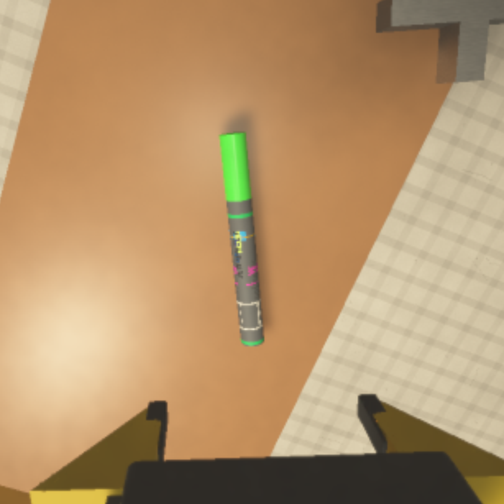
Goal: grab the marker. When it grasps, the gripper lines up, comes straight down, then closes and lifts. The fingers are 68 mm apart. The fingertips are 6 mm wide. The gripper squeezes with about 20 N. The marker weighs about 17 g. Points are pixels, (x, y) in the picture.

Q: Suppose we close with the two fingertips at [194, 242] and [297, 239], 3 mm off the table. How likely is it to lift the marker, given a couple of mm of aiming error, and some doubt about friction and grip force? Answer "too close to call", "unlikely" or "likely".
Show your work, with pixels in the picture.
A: Way in: clear.
The fingers overlap it by 13 mm from their tips.
Width at the pads: 16 mm
Once gripped, the pads press on it head-on.
Weight: about 17 g
Center of mass: [243, 243], 0 mm horizontally from the middle of where it's gripped
The pads can hold that.
Answer: likely
